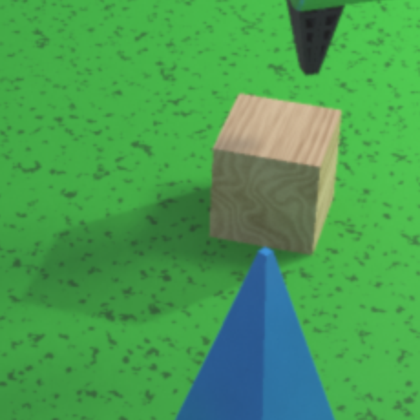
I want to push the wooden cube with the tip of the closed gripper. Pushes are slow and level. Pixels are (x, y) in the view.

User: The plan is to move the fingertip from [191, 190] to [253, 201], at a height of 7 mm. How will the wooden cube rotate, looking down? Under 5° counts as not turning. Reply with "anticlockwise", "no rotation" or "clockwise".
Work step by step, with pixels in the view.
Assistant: In the view, it goes mostly right.
The center of mass is at [275, 173]. Projected to the push's height, it's at [273, 205].
The push's line passes through the center of mass.
Pushing right, through the center of mass, slides it with almost no turn.
Answer: no rotation
